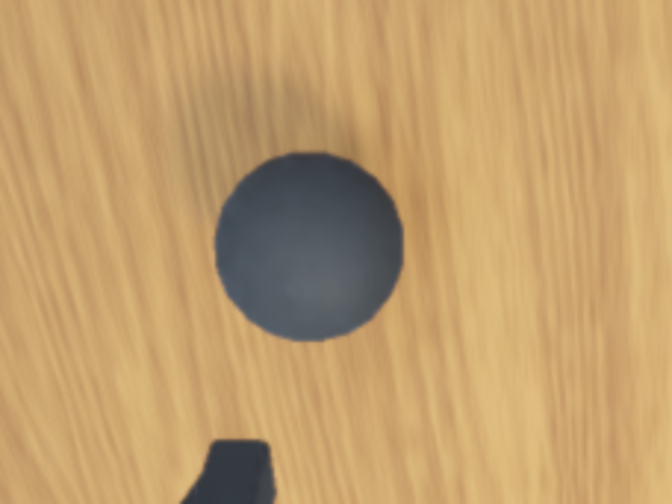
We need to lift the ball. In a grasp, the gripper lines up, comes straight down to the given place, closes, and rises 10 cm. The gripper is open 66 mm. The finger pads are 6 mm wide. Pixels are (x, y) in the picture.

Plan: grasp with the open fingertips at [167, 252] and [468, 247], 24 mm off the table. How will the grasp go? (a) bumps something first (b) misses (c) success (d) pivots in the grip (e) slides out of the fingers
c
